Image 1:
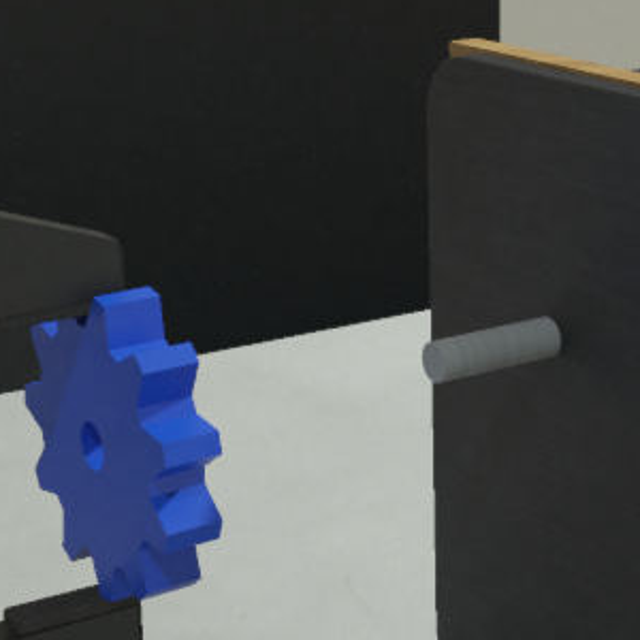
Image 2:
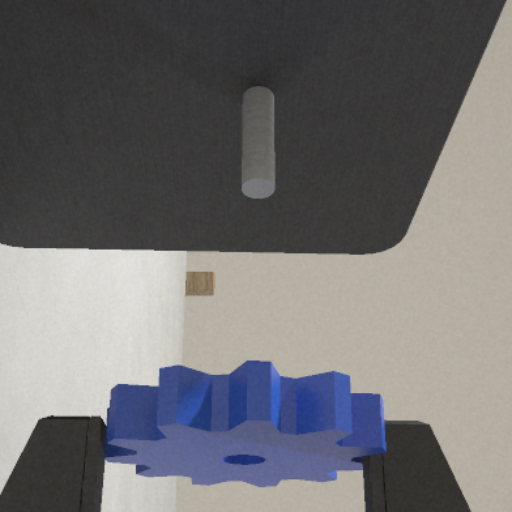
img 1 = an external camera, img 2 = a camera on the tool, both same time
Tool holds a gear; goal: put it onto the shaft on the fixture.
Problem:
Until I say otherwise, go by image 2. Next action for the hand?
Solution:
Shift the gear 2.1 mm right and 3.8 mm farther from the camera. Then slide it straight on.
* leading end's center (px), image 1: (146, 432)
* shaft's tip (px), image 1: (433, 362)
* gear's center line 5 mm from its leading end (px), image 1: (111, 441)
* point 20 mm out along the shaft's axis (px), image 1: (310, 390)
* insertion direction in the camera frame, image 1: [0.82, -0.12, 0.55]
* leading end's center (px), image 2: (244, 409)
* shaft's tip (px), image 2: (258, 188)
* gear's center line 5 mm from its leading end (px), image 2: (244, 441)
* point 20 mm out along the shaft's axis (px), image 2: (258, 288)
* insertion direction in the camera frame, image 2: [0.01, -0.94, 0.35]
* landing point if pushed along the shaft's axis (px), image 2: (246, 175)
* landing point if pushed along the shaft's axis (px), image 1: (419, 370)

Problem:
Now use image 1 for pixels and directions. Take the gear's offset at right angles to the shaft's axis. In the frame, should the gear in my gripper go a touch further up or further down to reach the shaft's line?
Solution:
up

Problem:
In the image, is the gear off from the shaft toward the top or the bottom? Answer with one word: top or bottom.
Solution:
bottom

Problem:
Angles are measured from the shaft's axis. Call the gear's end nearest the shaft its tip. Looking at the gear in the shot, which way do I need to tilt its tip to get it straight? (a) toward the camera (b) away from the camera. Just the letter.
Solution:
a
